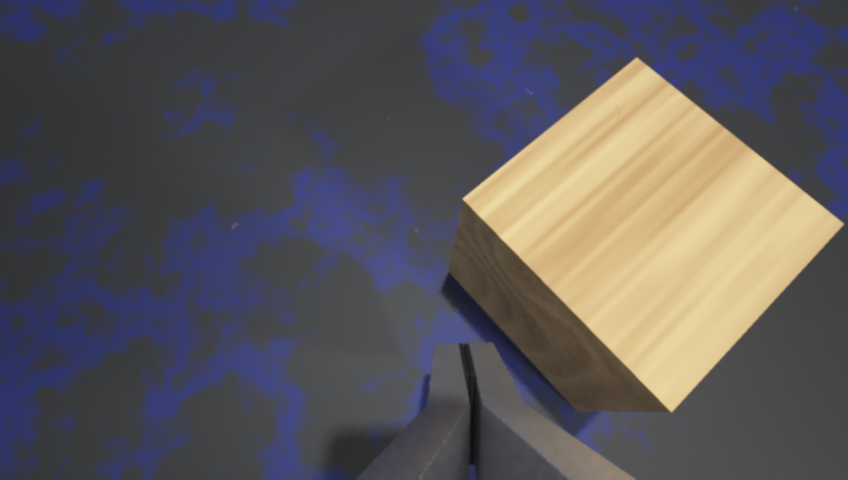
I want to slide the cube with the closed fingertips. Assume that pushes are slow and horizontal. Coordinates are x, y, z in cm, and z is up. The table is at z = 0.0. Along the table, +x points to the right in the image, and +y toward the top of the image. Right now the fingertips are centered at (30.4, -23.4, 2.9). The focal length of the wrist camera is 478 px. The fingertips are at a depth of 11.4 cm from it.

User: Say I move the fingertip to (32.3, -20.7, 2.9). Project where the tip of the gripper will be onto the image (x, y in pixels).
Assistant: (536, 275)

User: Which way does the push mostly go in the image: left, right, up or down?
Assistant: up

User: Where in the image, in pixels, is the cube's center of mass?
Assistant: (603, 252)

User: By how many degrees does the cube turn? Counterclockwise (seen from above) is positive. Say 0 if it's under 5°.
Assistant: -16

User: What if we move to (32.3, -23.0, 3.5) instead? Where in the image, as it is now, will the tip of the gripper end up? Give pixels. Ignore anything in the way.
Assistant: (551, 363)

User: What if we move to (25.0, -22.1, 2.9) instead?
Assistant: (245, 328)

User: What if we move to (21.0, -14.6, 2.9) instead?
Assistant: (144, 76)

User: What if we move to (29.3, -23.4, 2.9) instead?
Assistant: (419, 385)
